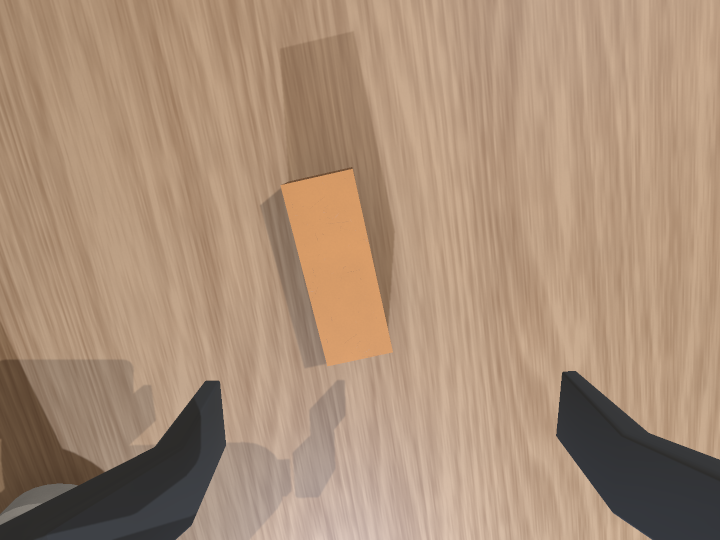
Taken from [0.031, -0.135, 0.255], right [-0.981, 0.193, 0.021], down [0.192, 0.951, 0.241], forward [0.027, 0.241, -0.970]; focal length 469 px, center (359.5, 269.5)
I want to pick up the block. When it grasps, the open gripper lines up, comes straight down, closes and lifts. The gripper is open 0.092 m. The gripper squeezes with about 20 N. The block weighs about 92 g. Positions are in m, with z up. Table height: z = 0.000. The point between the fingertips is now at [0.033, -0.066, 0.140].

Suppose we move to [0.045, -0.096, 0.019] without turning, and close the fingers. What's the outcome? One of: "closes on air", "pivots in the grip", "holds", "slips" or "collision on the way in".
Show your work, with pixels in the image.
Open fingertips: [246, 239] and [427, 235]
Their height above the table: 0.019 m
Way in: clear.
The fingers overlap it by 0.012 m from their tips.
Width at the pads: 0.038 m
Once gripped, the pads press on it about 10° from head-on.
Weight: about 92 g
Center of mass: [340, 265], 0.016 m horizontally from the middle of where it's gripped
The pads can hold that.
Answer: holds

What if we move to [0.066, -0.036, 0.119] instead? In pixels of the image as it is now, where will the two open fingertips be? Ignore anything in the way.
[167, 476] and [442, 468]

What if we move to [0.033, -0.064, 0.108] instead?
[249, 370] and [519, 363]
